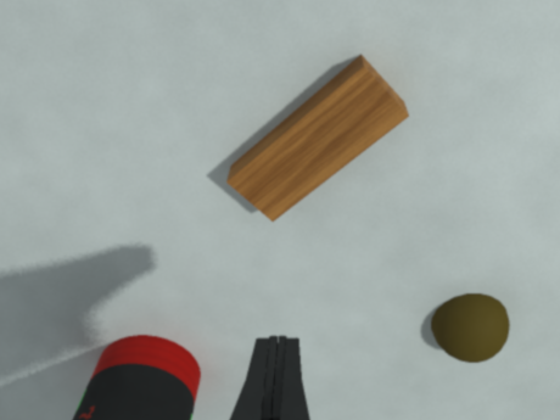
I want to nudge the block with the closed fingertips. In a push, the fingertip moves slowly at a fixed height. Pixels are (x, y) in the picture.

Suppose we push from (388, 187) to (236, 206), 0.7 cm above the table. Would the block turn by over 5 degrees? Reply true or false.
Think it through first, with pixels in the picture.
In the picture, it goes mostly left.
The center of mass is at (314, 142).
The push's line passes below the center of mass.
Pushing left, below the center of mass, turns it clockwise.
Answer: true
